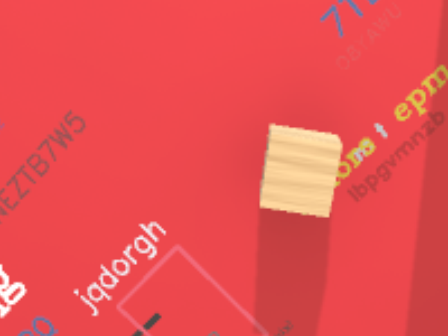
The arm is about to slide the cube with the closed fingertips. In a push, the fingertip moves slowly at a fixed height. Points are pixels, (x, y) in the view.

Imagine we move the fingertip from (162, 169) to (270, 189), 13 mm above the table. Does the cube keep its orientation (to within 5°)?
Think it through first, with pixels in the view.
In the view, it goes mostly right.
The center of mass is at (298, 170).
The push's line passes below the center of mass.
Pushing right, below the center of mass, turns it counterclockwise.
Answer: No.
